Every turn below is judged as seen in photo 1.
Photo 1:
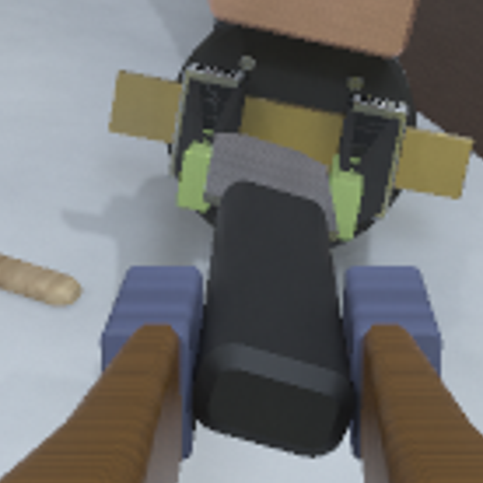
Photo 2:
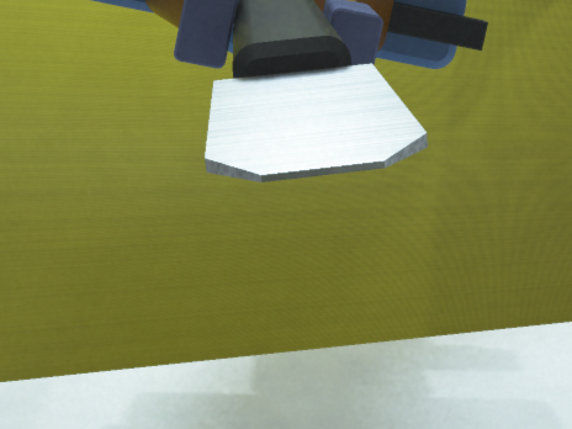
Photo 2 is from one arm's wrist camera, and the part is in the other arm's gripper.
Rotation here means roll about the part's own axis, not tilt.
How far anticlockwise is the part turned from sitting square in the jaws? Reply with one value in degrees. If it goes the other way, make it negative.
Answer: -17

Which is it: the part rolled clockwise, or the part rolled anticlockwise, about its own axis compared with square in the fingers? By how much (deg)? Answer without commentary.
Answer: 17° clockwise
